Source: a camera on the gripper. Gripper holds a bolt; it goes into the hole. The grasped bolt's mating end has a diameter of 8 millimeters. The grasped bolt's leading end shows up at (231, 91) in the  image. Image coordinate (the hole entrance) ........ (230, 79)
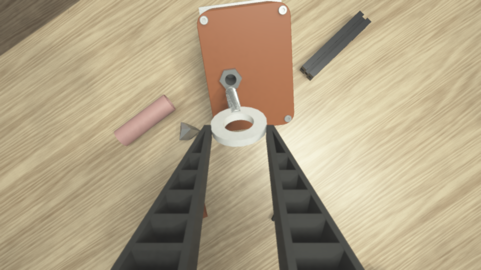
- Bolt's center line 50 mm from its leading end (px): (240, 135)
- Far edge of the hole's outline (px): (230, 85)
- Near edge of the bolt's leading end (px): (231, 86)
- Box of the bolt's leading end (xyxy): [225, 86, 236, 96]
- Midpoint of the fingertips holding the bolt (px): (238, 131)
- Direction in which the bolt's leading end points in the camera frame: [-0.14, -0.61, 0.78]
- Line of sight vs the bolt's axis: 30°
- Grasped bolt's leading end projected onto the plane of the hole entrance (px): (231, 87)
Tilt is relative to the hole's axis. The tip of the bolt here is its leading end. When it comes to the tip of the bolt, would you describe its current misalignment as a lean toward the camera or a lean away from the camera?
Toward
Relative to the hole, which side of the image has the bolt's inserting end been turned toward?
Left
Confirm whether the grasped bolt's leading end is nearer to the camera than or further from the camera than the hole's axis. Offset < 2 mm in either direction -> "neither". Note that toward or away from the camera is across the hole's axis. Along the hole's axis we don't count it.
Further
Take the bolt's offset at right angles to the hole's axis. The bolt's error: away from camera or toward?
Away from the camera.
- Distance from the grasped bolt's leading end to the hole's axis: 0.0060 m
